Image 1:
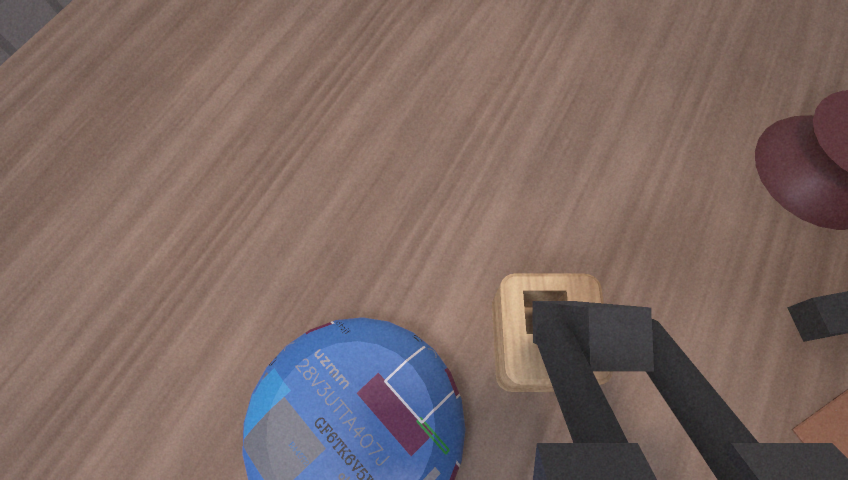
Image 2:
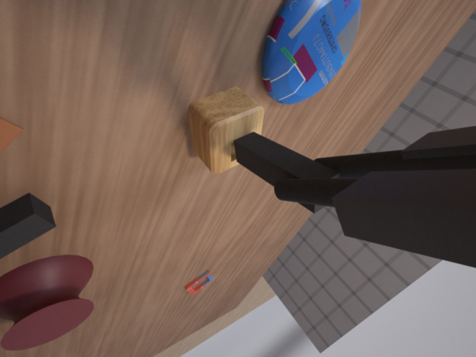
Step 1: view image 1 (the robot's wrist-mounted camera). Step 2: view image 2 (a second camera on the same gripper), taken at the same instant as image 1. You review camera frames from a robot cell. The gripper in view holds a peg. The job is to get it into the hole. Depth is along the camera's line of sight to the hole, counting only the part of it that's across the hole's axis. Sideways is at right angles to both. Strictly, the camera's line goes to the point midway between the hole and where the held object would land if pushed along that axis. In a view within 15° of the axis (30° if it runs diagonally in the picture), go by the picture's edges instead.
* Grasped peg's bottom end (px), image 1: [553, 321]
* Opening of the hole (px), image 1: [546, 312]
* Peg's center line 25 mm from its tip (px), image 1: [571, 326]
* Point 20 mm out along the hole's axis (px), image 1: [558, 299]
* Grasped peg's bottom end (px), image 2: [245, 146]
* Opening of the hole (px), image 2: [241, 147]
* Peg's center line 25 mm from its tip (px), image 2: [268, 159]
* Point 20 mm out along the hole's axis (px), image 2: [258, 164]
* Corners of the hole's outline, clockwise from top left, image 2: [231, 142], [253, 133], [251, 152], [230, 162]
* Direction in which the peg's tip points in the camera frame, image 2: [-0.56, -0.42, 0.71]
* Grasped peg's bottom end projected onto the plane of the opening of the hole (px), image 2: [241, 142]
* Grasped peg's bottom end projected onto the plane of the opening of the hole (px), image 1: [550, 324]
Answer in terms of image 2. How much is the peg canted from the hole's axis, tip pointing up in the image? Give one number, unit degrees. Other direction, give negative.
-9.7
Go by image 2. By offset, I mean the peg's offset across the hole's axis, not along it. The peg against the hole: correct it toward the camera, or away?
away
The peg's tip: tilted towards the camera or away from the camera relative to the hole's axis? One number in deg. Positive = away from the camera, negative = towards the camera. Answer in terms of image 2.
14.1
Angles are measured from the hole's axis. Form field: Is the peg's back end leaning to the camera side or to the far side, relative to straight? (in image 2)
The back end leans 14.1° to the camera side.
